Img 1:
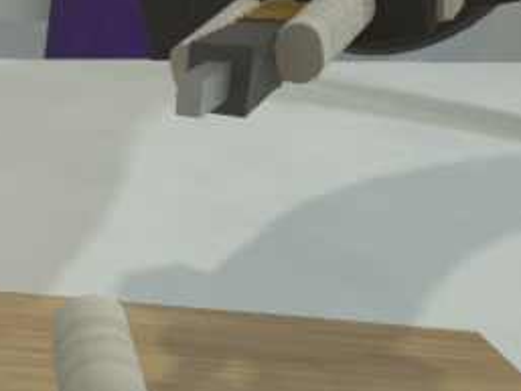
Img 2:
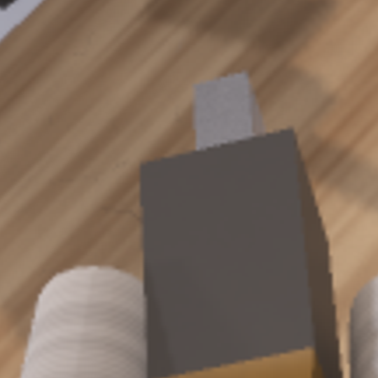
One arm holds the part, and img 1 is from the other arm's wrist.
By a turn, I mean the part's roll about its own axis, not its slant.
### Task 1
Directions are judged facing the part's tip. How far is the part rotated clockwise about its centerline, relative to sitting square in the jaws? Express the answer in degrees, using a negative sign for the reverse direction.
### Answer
14

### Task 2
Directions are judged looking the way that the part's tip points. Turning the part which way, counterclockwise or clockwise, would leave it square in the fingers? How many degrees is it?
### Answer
14 deg clockwise
